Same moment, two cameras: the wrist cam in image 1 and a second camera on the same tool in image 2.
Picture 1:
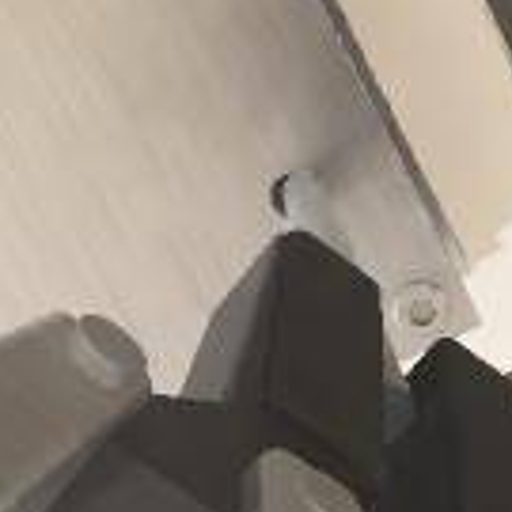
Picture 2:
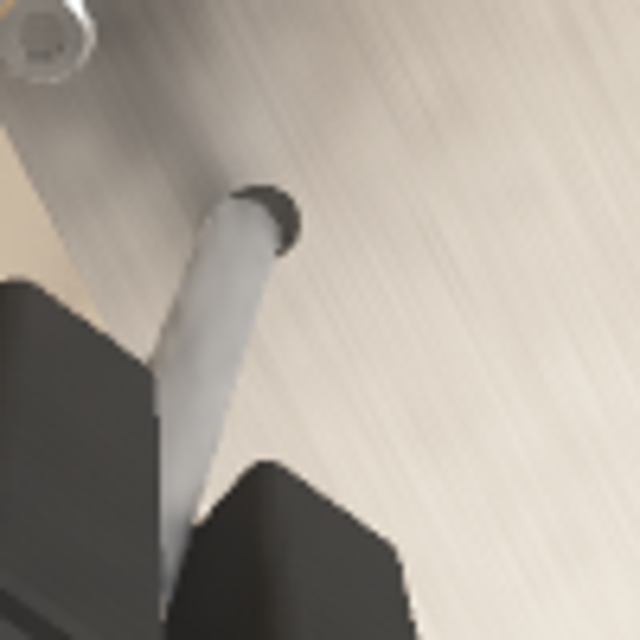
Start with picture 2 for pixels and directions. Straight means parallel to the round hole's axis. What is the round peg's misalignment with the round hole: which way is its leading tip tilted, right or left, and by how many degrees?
Right, 8 degrees
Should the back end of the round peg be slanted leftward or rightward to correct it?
It should be slanted rightward.
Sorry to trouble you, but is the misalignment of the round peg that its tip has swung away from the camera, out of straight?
Yes
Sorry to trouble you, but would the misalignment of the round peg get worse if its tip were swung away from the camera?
Yes
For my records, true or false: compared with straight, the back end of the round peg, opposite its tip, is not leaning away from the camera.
True
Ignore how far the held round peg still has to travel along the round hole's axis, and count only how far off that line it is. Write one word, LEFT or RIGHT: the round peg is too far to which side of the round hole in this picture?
LEFT
